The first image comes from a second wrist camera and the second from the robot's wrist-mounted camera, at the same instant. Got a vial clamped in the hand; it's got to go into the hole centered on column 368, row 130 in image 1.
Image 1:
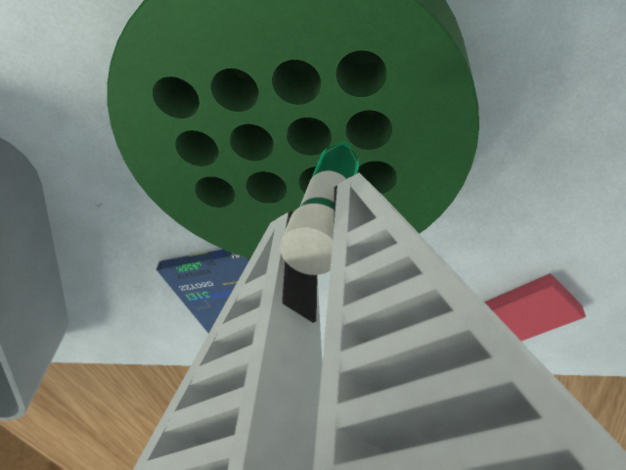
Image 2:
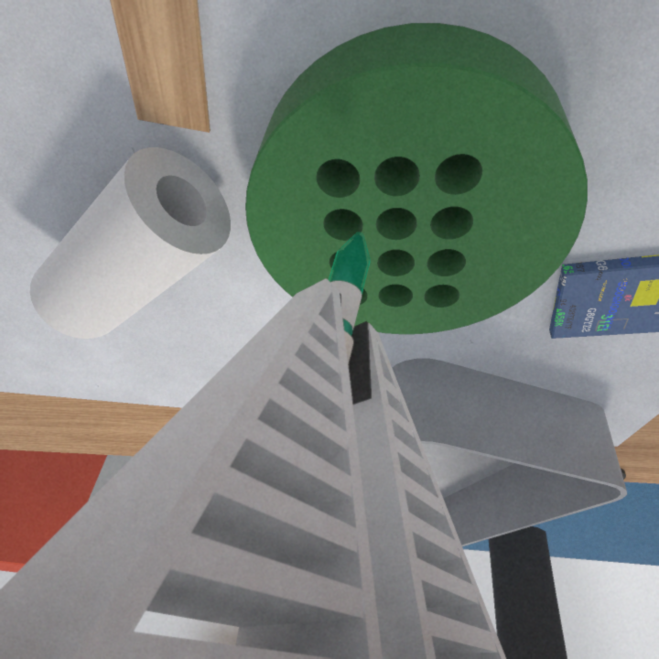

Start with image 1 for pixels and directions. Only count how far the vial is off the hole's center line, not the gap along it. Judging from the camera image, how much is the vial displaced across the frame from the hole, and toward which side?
5.2 mm toward the left

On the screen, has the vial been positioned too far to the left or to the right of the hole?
It has been positioned too far to the left.

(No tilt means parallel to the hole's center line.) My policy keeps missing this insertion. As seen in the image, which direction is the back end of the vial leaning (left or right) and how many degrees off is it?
Left, 6 degrees

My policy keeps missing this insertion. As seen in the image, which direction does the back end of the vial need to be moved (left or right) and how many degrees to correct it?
Right, 6 degrees

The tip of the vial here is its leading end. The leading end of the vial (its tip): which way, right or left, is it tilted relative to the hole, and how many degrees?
Right, 6°

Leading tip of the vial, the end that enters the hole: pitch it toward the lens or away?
Toward the lens

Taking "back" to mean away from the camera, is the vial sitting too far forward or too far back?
too far forward

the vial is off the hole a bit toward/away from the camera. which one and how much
toward, 7.5 mm
